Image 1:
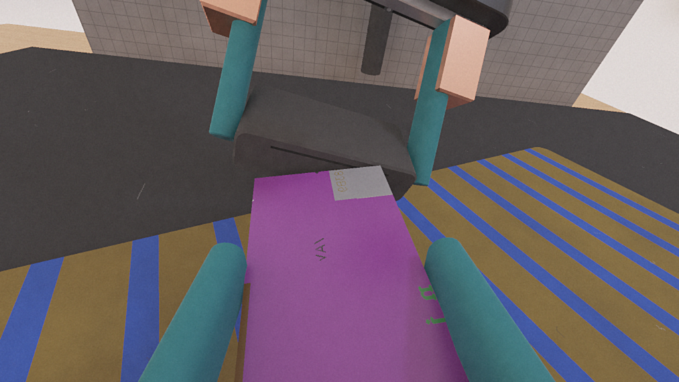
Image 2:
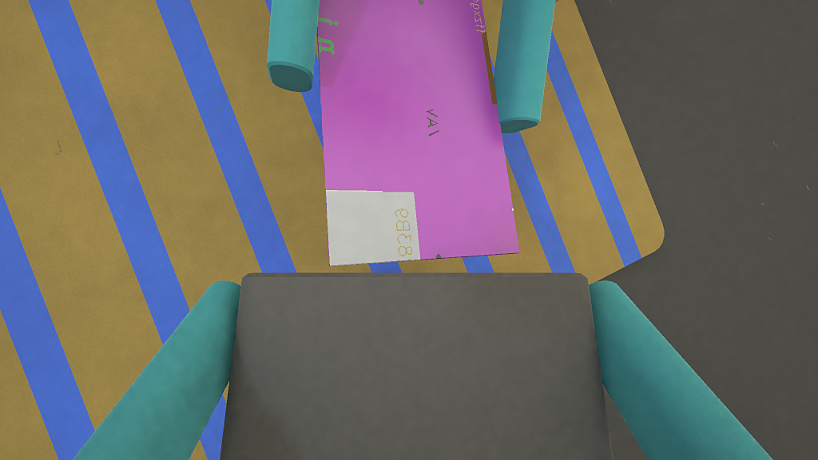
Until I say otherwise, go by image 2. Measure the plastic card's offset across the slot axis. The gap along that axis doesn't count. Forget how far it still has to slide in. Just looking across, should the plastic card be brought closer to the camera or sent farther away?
closer
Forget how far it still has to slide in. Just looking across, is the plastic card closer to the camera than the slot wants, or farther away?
farther away
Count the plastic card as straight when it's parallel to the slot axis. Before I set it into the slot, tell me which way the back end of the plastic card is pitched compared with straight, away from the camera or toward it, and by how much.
Toward the camera by 5.1°
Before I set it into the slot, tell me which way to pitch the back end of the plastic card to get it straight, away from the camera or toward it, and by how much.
Away from the camera by 5.1°
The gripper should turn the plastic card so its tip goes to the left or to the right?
So the tip goes to the left.
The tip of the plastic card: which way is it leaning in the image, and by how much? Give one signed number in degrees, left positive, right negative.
-4.8°
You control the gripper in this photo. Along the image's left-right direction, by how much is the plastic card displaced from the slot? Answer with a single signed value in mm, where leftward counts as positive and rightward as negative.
-5 mm
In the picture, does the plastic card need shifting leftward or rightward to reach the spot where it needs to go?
It needs shifting leftward.
